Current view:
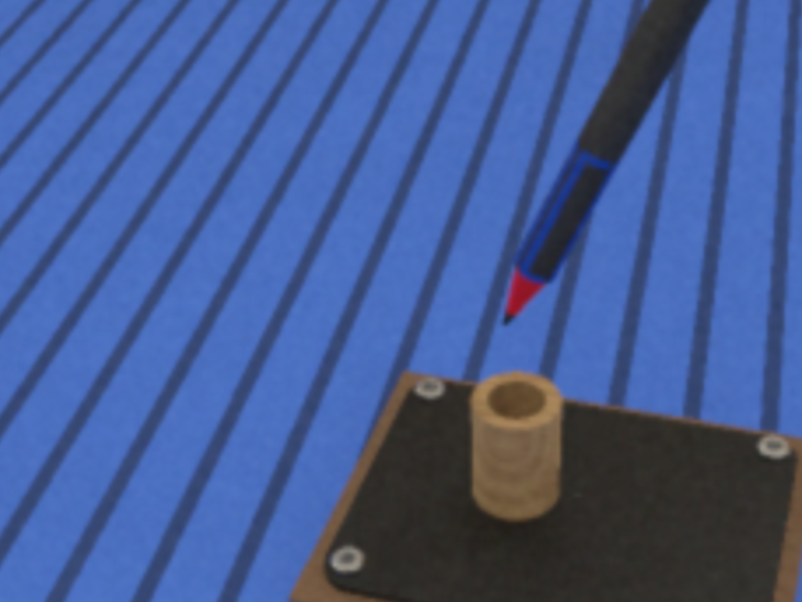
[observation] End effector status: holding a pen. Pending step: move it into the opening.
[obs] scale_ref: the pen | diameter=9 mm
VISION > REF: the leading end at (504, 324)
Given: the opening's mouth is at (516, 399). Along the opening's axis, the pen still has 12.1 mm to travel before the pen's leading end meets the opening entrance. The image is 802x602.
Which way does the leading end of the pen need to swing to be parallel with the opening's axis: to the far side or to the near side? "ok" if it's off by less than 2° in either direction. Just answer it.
near side
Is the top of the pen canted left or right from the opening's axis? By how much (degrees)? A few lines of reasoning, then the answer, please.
Leading end at (504, 324)
50 mm back along its center line: (609, 130)
If it were straight, that would be at (504, 102)
The difference has a component of 104.7 px right
At about 5.59 px/mm, that's 104.7 / 5.59 = 18.7 mm
Its top leans asin(18.7 / 50) = 22° that way, so its leading end points left
So: 22° right
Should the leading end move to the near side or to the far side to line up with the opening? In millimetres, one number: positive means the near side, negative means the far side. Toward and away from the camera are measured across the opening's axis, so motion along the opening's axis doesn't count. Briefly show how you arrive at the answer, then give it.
Leading end at (504, 324), opening at (516, 399)
Gap along the axis ≈ 12.1 mm
Pushed straight in, it lands at (504, 371)
Its miss has a component of 28.6 px to the far side
Scale that way ≈ 3.08 px/mm
Offset = 28.6 / 3.08 = 9.3 mm
So: 9.3
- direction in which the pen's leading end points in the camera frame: [-0.33, 0.65, 0.69]
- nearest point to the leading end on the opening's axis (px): (517, 353)
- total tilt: 22°
